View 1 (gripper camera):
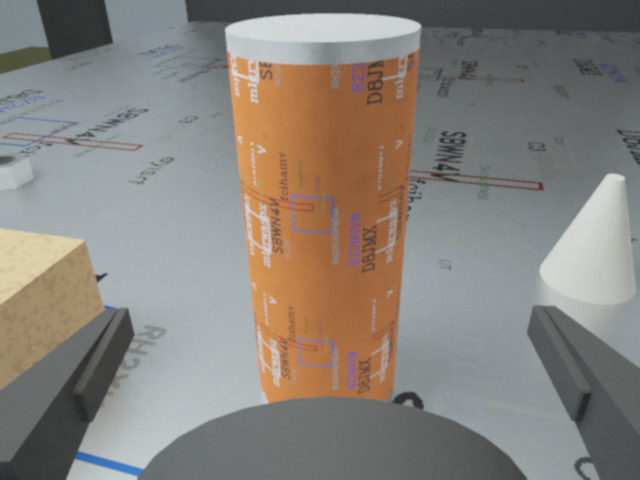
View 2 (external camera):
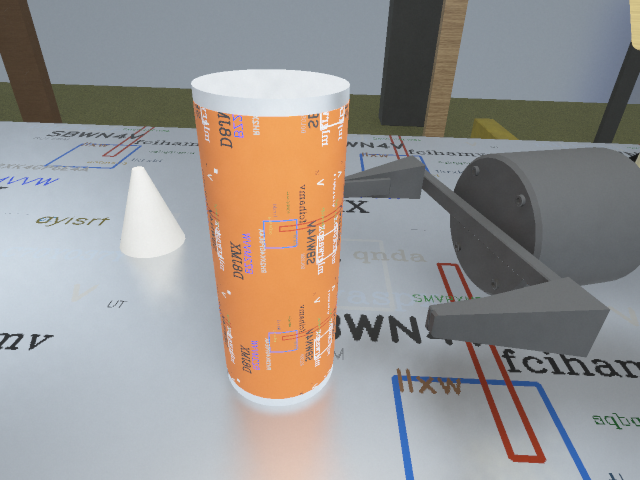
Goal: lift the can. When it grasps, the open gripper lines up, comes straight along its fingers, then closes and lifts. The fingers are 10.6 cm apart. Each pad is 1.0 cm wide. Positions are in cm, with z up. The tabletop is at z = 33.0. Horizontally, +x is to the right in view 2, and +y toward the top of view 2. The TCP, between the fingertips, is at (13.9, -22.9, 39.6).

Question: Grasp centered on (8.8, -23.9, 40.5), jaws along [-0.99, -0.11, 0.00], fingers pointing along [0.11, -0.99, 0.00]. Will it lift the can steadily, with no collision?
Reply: Yes
